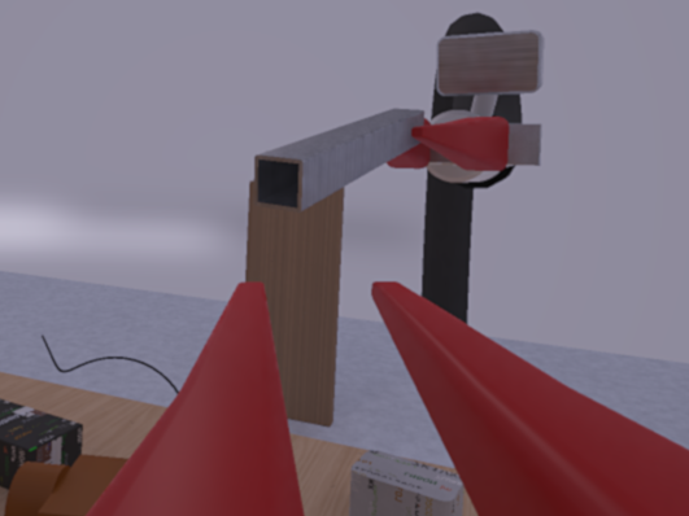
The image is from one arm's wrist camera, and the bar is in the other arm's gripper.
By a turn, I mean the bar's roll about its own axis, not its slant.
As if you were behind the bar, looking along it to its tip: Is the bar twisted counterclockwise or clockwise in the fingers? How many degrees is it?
counterclockwise, 4.4 degrees
